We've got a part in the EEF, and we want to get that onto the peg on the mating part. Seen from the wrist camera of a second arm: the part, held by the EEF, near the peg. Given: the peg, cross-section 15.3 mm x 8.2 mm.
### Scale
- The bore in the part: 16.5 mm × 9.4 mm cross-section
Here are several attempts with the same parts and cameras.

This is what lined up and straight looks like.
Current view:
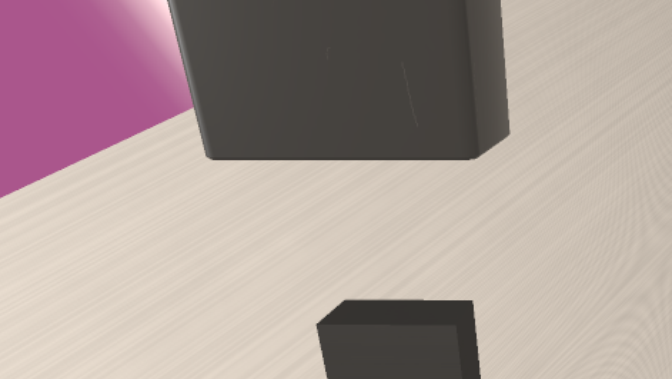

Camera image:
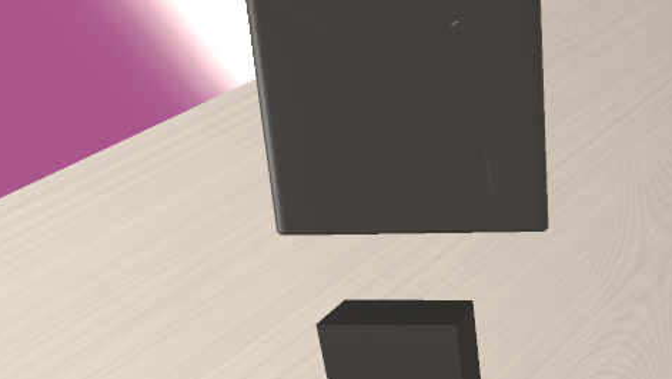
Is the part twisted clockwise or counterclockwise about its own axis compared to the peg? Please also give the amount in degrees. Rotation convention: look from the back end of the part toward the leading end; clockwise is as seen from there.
9° counterclockwise
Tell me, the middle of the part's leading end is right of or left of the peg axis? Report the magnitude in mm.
4 mm right
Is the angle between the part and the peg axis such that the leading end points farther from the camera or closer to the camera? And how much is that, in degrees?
10° closer
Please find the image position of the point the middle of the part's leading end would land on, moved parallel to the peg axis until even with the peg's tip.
(437, 312)

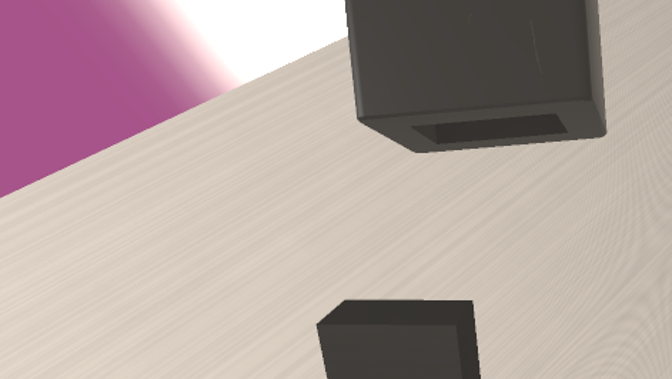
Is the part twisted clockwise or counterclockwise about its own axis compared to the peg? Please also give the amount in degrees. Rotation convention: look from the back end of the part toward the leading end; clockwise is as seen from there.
1° clockwise
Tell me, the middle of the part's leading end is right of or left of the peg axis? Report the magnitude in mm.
13 mm right
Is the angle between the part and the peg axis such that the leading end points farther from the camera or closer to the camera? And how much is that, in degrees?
19° closer
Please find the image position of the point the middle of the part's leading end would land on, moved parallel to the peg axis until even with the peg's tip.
(504, 279)

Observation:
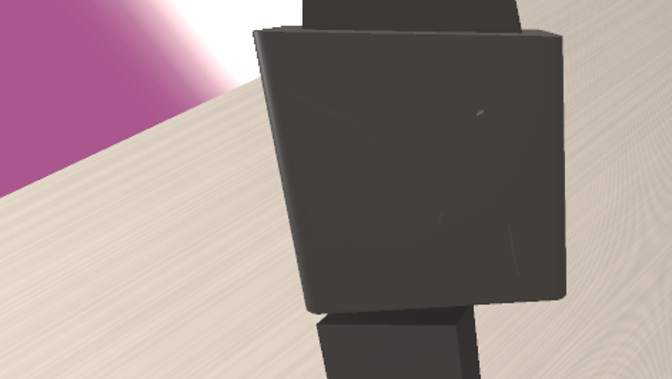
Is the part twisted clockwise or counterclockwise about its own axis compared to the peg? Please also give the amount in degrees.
15° counterclockwise
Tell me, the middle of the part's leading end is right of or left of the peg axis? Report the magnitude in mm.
5 mm right
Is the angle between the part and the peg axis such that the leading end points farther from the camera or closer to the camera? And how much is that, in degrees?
2° farther
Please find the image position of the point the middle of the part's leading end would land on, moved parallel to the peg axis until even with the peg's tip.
(445, 312)
